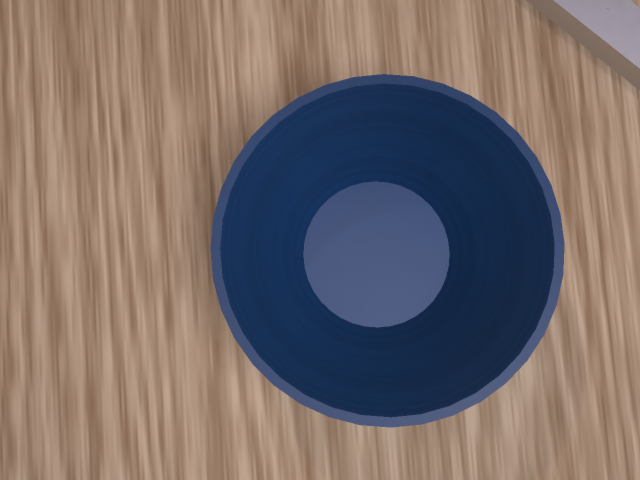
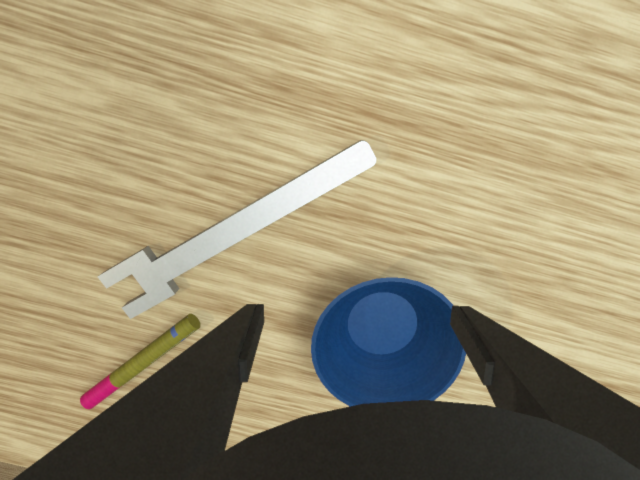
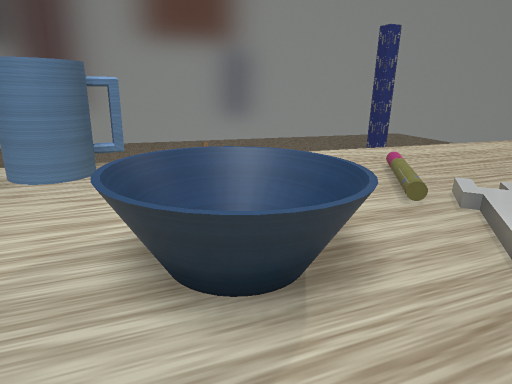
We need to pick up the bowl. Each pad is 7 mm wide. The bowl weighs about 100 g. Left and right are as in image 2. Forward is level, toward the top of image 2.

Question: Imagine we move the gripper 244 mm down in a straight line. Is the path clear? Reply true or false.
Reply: false
